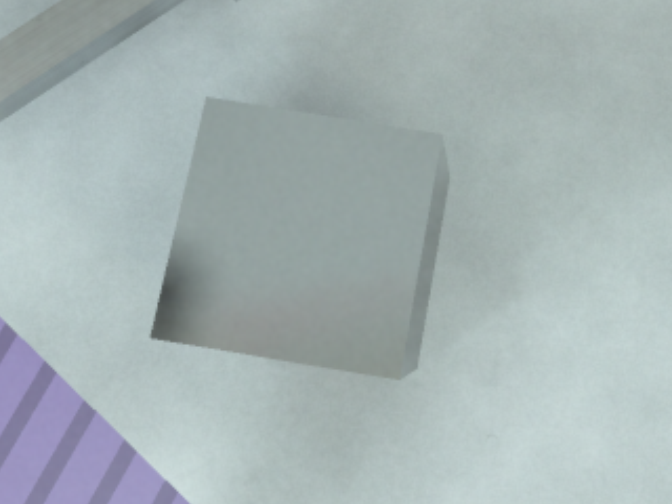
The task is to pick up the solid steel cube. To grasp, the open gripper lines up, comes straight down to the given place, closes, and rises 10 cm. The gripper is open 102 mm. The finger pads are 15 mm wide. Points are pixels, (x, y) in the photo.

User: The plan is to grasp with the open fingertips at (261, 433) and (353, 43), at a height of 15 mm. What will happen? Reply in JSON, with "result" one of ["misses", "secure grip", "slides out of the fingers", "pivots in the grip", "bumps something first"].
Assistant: {"result": "secure grip"}
